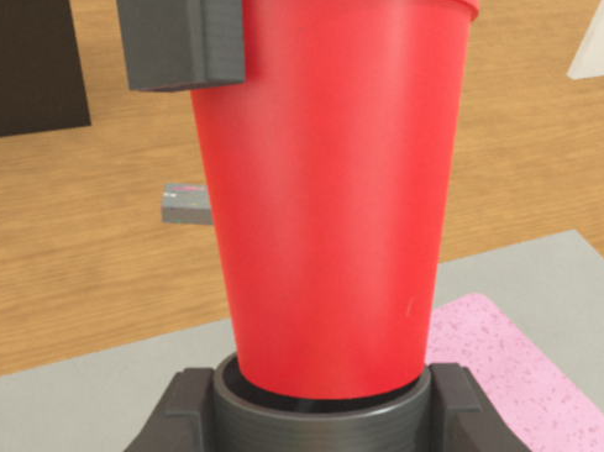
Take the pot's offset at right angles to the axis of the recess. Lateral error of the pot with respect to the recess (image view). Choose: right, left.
Right
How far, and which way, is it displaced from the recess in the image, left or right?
2.8 mm right
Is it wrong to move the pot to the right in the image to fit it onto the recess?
Yes
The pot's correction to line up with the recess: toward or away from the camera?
Away
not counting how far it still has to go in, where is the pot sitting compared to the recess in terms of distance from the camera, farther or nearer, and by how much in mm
nearer, 2.5 mm
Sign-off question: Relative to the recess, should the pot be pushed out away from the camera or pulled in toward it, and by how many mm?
Out away from the camera, 2.5 mm
